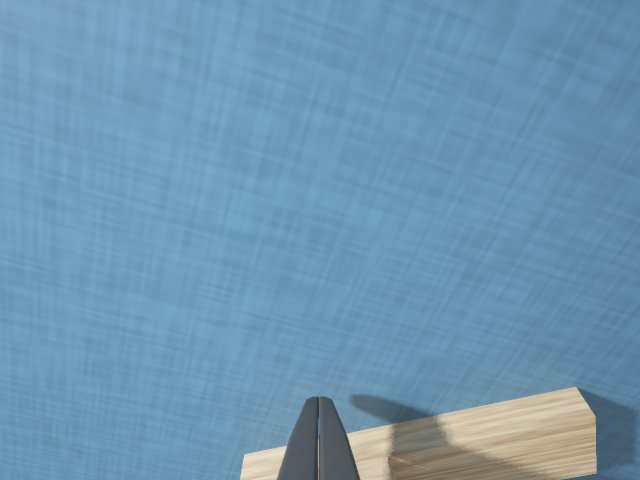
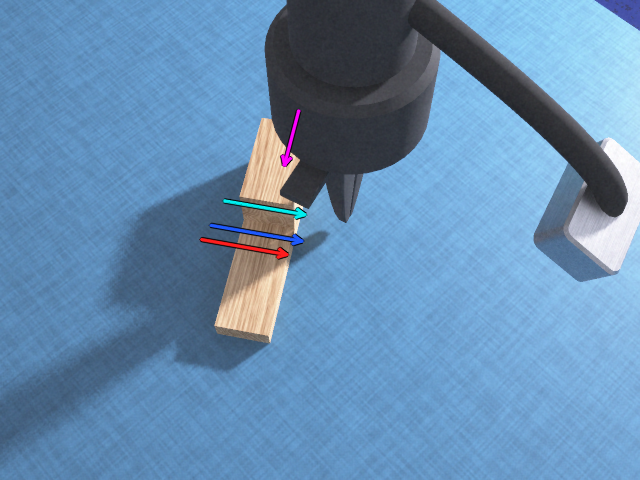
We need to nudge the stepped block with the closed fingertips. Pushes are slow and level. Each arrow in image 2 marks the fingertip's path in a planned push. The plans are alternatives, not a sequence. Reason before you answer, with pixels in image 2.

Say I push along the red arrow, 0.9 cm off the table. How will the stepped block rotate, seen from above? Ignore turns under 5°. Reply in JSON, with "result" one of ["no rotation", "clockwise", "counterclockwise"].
Center of mass: (272, 206)
Path: (201, 239) to (286, 254)
Looking along the push, its line passes 2.7 cm right of the center of mass.
Pushing on the right turns it counterclockwise.
Answer: {"result": "counterclockwise"}

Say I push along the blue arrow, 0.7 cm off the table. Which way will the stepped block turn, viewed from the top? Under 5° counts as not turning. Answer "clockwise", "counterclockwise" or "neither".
Center of mass: (272, 206)
Path: (211, 225) to (301, 241)
Looking along the push, its line passes 1.6 cm right of the center of mass.
Pushing on the right turns it counterclockwise.
Answer: counterclockwise
